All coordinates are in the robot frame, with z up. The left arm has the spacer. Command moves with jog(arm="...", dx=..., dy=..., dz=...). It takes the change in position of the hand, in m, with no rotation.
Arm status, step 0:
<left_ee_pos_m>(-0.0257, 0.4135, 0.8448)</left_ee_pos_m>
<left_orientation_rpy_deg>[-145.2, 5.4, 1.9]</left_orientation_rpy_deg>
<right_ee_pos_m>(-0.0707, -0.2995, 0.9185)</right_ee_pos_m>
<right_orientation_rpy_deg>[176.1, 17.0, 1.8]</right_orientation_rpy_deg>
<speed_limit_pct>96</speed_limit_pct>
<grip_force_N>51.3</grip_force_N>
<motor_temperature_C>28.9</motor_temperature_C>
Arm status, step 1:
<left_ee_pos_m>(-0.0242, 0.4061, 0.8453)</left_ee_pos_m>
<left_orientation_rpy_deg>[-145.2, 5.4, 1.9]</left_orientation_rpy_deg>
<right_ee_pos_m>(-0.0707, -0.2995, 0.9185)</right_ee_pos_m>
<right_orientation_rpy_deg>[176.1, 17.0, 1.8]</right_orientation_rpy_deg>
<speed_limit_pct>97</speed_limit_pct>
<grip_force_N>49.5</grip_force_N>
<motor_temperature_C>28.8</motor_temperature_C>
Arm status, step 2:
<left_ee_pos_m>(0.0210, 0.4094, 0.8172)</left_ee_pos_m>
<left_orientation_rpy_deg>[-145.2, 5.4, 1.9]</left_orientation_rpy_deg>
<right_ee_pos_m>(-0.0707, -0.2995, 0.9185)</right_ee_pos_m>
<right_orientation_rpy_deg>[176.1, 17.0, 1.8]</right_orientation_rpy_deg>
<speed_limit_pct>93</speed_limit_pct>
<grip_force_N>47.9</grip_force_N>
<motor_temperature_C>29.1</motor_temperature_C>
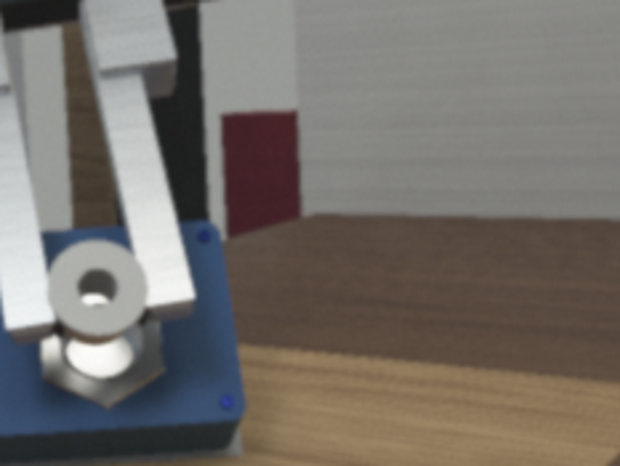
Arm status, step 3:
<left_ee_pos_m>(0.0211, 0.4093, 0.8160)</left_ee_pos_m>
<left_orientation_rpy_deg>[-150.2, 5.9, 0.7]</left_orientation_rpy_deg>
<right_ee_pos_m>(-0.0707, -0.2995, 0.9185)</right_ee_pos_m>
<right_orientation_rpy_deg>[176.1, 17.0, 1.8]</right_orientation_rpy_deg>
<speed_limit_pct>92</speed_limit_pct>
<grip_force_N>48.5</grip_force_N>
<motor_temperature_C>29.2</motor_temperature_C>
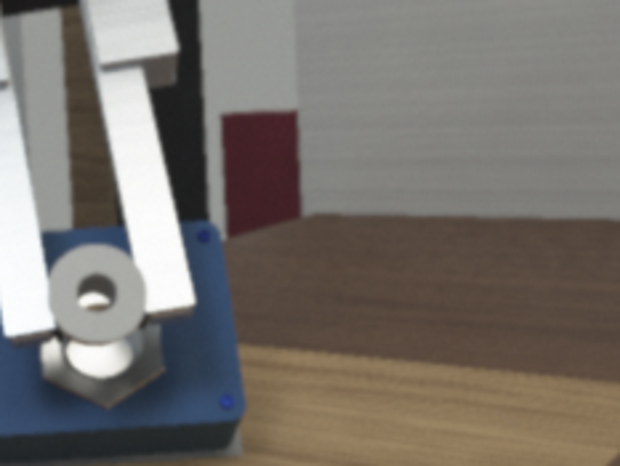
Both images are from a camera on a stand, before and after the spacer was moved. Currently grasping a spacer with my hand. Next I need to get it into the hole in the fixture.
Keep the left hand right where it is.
jog(arm="left", dx=0.0000, dy=0.0000, dz=0.0000)
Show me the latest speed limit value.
92%
